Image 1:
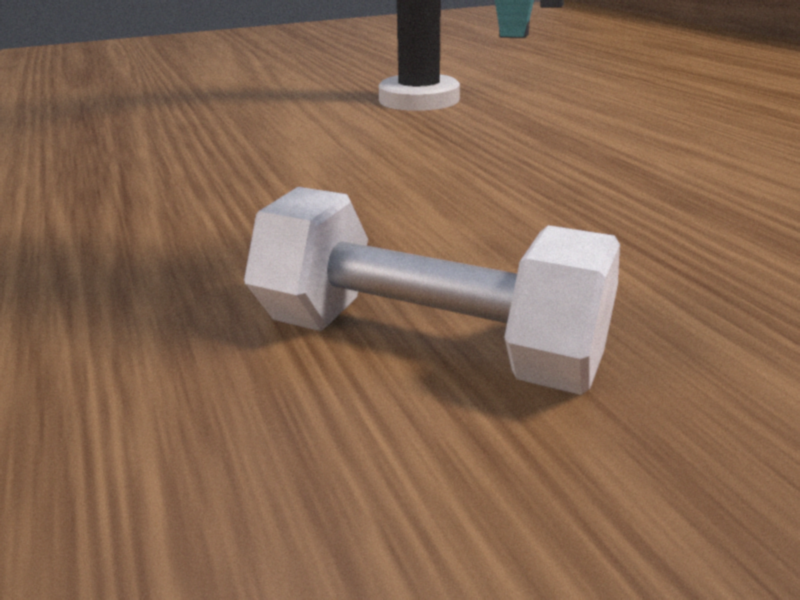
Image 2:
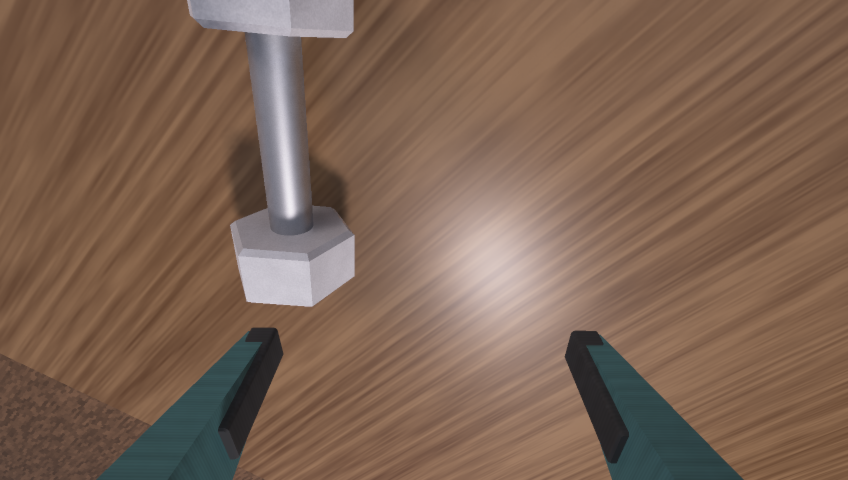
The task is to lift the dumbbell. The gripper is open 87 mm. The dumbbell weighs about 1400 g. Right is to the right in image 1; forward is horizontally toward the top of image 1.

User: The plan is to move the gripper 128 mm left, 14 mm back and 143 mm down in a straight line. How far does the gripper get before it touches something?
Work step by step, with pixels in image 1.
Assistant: Path of the gripper's tip: [534, 20] to [297, 296]
Height above the table: 143 mm to -1 mm
After 125 mm, a finger hits the dumbbell at [321, 223].
Answer: About 125 mm
